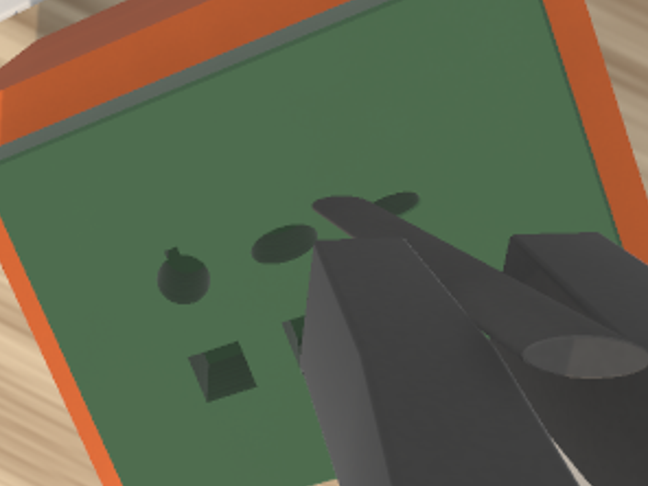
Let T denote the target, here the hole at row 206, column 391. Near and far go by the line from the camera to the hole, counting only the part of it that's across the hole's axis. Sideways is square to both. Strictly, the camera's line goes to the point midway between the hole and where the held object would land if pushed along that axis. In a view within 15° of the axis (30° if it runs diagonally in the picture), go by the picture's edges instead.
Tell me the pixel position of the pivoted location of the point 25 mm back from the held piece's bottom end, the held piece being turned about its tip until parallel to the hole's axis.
(363, 264)

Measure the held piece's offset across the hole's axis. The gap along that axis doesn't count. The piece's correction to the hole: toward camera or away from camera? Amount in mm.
Away from camera, 11 mm.

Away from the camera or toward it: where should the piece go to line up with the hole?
Away from it

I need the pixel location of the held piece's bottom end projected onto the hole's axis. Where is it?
(416, 256)

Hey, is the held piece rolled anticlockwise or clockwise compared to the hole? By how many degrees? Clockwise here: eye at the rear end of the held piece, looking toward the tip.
24.2° clockwise

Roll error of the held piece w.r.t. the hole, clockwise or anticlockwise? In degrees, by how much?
24.2° clockwise

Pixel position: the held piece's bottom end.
(342, 206)

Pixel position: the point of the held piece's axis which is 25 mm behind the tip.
(388, 235)

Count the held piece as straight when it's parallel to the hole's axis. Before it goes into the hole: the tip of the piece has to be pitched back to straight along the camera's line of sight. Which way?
Toward the lens

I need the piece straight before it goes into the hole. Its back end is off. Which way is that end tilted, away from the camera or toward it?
Toward the camera.

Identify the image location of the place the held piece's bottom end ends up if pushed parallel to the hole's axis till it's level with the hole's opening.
(327, 163)

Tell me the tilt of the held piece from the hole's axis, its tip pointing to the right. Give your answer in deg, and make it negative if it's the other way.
-8.8
